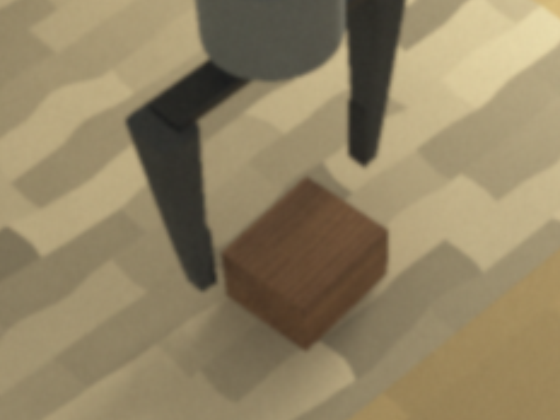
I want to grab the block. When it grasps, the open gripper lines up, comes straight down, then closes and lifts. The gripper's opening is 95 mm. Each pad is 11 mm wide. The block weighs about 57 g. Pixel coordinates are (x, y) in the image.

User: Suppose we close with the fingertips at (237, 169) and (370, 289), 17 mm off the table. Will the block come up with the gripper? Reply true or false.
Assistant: true
